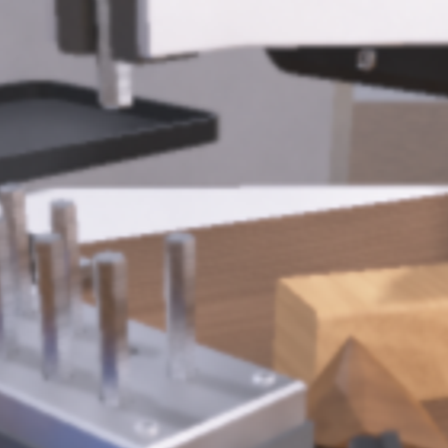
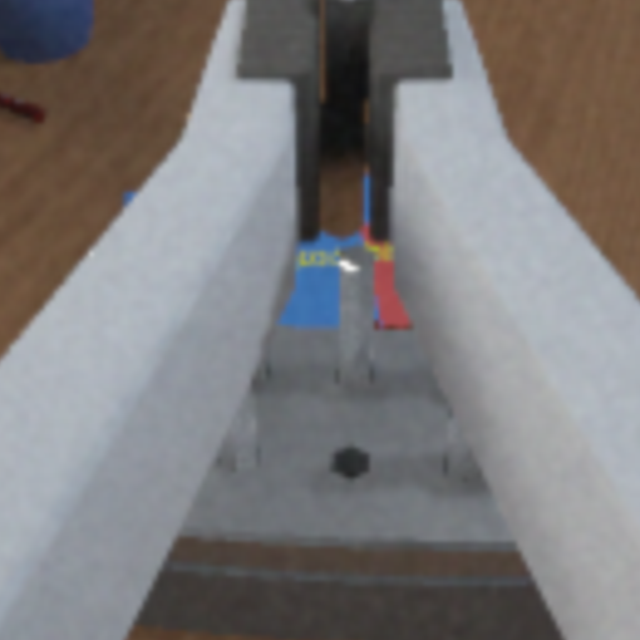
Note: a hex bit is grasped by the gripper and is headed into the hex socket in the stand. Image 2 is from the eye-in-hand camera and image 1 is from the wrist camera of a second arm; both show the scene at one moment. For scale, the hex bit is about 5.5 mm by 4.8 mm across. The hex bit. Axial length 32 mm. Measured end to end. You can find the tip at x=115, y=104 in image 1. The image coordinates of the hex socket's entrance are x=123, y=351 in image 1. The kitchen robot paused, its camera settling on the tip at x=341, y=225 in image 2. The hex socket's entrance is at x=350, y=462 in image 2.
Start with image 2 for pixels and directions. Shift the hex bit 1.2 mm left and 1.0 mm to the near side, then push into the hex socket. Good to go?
Not yet. That move goes the wrong way. Turn the hex bit 3 deg clockwise, as seen from its top. Shift the hex bit 1.2 mm right and 1.0 mm to the near side. Then slide it straight in.
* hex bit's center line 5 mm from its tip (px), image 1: x=113, y=73
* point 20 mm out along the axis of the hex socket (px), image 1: x=119, y=248
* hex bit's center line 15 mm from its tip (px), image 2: x=343, y=120
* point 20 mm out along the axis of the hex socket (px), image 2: x=351, y=373
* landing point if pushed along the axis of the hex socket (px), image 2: x=341, y=456
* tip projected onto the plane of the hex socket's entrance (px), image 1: x=124, y=354
